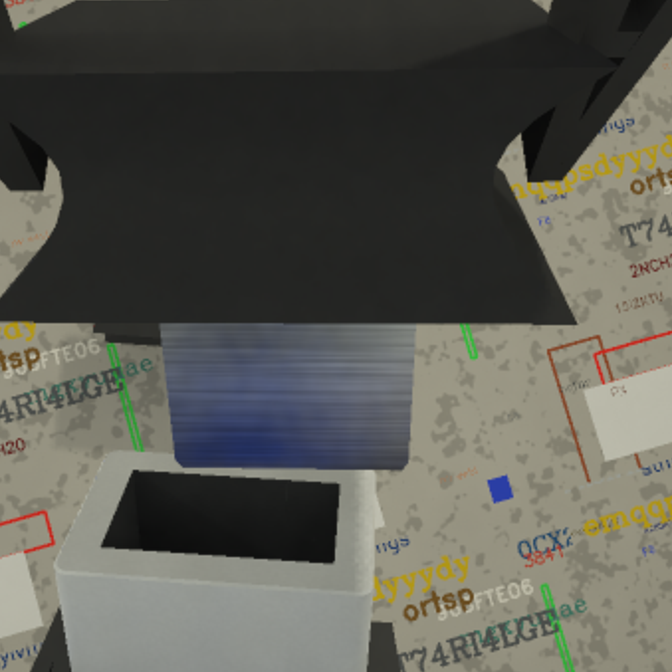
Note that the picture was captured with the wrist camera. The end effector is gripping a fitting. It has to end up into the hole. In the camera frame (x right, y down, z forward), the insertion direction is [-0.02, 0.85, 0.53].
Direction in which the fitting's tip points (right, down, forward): [0.02, 0.85, 0.53]

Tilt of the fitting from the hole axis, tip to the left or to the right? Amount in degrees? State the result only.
Right, 2°
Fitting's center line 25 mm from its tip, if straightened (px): (297, 268)

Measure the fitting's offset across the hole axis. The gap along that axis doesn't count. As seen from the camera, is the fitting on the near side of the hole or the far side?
near

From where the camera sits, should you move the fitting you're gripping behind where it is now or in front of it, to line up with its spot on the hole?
Behind
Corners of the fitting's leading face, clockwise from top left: (198, 408), (397, 410), (402, 470), (182, 467)
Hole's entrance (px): (226, 513)

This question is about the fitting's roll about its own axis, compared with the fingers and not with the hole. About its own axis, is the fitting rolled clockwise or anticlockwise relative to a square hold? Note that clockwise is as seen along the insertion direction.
Clockwise
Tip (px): (294, 437)

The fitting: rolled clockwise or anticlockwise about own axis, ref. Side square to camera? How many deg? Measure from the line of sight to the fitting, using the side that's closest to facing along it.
Clockwise, 4°
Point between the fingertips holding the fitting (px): (284, 159)
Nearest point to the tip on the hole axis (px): (223, 410)

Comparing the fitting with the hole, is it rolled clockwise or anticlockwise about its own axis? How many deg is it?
Anticlockwise, 2°
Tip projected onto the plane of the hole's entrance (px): (292, 543)

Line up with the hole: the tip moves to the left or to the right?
Left

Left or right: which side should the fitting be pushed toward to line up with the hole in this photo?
left
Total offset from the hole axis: 12.4 mm
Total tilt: 2°
